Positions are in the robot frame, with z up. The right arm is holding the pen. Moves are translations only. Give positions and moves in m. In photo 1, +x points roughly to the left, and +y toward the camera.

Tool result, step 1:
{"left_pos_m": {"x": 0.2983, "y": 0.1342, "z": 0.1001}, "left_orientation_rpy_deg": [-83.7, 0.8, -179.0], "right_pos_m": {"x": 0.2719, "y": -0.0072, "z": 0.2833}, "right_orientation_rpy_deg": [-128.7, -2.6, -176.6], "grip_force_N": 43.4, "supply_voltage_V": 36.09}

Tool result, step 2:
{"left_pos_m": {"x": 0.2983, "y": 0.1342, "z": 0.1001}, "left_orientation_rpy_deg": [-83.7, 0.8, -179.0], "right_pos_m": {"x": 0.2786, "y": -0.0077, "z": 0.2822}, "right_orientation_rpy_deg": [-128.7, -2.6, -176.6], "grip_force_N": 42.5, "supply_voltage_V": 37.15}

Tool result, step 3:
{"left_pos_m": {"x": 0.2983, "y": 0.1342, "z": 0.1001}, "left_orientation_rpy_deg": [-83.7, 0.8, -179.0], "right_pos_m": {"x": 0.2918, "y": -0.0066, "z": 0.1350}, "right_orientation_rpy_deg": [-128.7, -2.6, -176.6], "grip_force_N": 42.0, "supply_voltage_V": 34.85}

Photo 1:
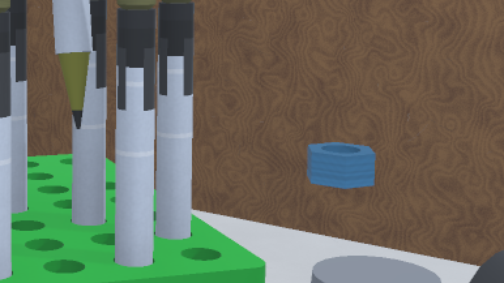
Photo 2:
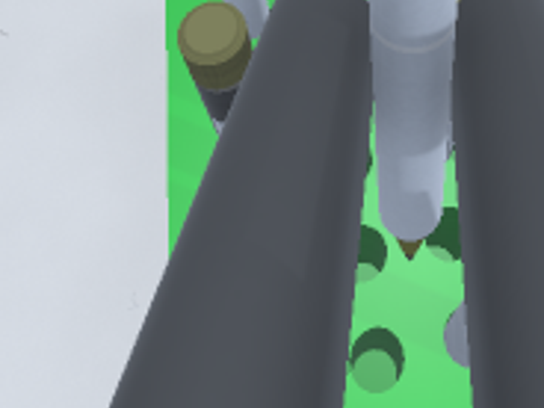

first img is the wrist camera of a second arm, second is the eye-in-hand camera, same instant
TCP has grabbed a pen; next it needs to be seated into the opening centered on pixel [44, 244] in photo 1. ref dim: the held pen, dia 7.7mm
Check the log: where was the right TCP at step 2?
{"x": 0.2786, "y": -0.0077, "z": 0.2822}
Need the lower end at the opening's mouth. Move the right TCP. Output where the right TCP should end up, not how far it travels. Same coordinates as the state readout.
{"x": 0.2988, "y": -0.0114, "z": 0.1090}
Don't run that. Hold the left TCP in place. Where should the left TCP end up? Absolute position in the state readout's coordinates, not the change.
{"x": 0.2983, "y": 0.1342, "z": 0.1001}
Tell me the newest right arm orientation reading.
[-128.7, -2.6, -176.6]
